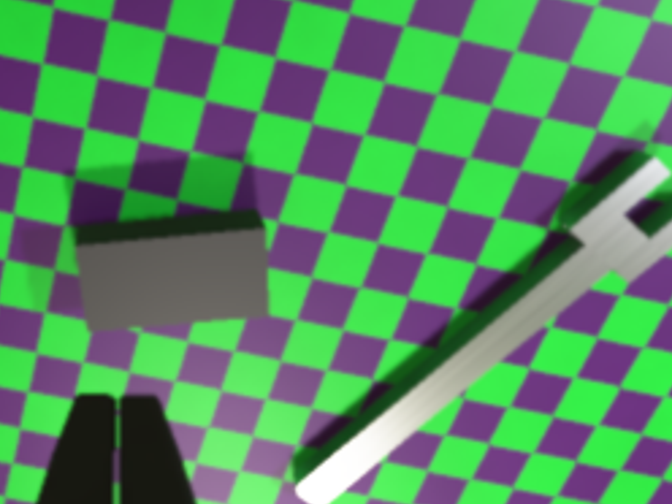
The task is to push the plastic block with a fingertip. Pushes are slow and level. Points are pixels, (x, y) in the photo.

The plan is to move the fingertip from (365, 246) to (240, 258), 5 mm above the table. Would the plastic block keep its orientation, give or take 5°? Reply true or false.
true

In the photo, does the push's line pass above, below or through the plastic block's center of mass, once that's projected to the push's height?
Through it

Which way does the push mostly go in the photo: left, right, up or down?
left
